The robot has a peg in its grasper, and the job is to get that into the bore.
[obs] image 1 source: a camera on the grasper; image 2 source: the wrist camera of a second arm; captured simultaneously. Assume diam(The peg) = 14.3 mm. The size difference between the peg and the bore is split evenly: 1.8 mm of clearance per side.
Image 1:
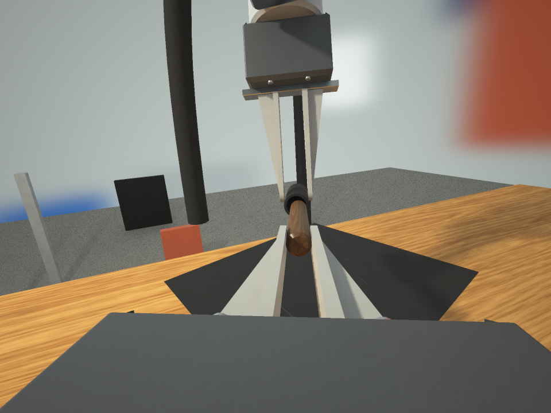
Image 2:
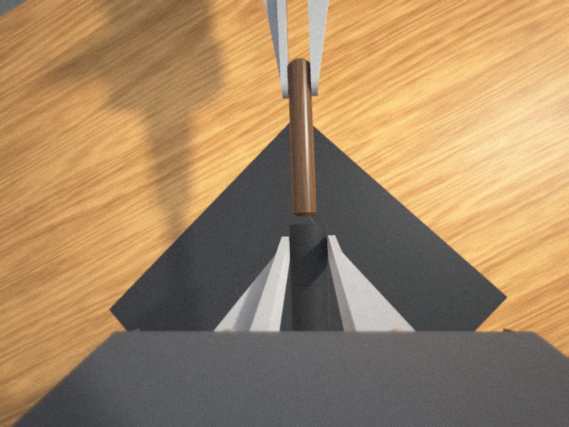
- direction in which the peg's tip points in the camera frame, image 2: [0.04, 1.00, -0.03]

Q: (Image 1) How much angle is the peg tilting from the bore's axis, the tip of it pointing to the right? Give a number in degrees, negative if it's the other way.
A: -1

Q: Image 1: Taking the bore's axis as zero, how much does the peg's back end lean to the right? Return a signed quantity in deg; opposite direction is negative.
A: +1
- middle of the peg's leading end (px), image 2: (304, 216)
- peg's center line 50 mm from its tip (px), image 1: (298, 222)

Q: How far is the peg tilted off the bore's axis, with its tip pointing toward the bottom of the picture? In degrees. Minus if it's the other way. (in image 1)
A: +1

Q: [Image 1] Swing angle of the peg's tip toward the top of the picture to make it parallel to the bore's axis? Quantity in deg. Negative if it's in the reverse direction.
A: +1
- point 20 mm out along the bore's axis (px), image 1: (295, 211)

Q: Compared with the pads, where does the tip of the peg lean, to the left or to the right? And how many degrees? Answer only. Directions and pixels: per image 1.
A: 0°
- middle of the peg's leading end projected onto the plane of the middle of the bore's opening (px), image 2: (304, 224)
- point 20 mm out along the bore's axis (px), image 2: (307, 191)
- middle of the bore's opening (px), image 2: (308, 224)

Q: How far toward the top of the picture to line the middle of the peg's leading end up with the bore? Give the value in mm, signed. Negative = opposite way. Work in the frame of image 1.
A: +1

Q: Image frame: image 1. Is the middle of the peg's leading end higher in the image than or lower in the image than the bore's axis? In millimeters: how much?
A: lower, 1 mm
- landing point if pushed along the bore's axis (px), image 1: (298, 206)
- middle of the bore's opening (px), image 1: (296, 205)
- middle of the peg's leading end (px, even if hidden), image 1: (298, 207)
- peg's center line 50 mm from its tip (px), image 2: (301, 135)
